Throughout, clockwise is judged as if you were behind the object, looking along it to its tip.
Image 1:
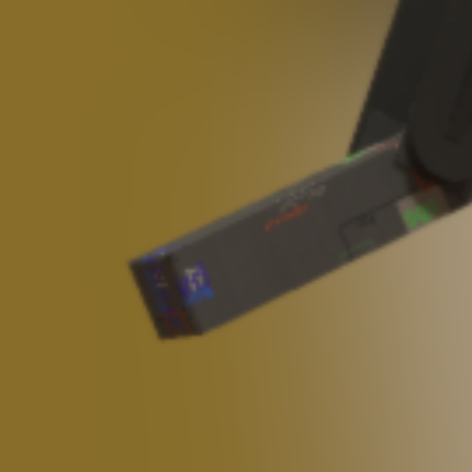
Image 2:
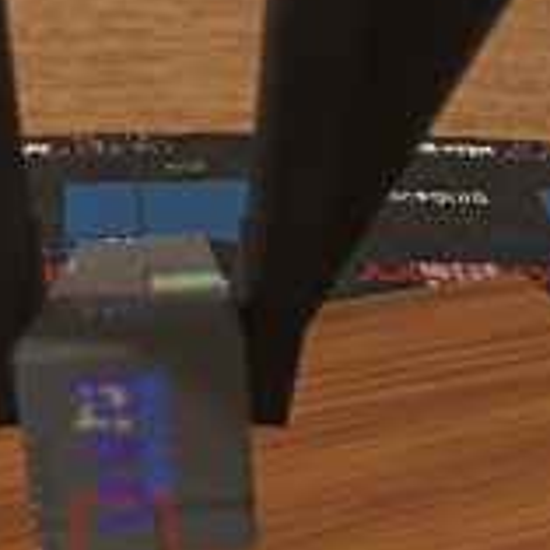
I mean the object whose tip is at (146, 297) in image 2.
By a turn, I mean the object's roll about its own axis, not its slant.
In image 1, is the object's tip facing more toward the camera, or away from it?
Toward

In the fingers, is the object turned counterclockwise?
Yes
